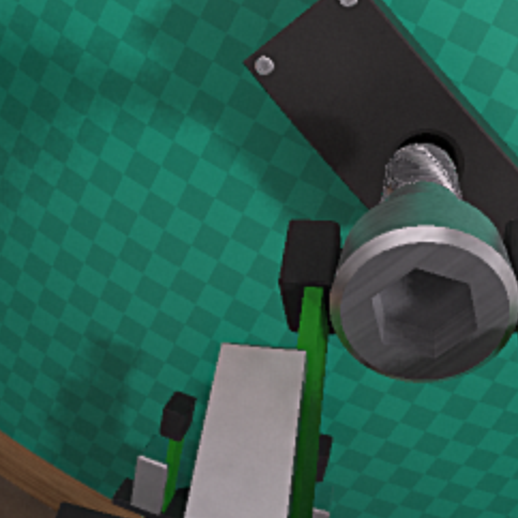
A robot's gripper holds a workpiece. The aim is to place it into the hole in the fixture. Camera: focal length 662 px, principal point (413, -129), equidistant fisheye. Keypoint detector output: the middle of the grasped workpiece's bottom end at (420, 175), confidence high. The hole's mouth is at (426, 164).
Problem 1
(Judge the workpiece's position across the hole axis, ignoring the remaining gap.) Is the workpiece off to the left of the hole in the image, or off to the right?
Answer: It's off to the left.
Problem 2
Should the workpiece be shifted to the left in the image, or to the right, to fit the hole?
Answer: It should be shifted to the right.
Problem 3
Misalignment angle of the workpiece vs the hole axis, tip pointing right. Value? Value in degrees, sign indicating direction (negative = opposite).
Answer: 1
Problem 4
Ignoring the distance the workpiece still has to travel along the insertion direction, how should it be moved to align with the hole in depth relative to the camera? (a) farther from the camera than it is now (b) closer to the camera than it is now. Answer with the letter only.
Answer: a
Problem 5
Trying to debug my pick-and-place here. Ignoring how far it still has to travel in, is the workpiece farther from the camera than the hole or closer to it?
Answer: Closer
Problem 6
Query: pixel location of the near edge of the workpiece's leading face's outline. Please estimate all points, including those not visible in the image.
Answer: (417, 144)
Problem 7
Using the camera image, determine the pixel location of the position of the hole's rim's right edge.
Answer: (458, 161)
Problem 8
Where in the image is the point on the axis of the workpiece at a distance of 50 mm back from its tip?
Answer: (422, 241)
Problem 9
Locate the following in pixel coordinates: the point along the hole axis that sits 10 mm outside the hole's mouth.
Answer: (427, 173)
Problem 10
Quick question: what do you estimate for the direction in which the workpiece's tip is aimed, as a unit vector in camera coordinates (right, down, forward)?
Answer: [0.00, 0.17, 0.99]
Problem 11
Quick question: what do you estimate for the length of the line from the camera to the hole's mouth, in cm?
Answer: 22.0 cm
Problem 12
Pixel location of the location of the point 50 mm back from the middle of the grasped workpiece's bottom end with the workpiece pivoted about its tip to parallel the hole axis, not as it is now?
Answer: (427, 240)
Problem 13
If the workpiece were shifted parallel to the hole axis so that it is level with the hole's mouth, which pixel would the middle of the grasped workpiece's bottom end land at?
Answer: (418, 149)
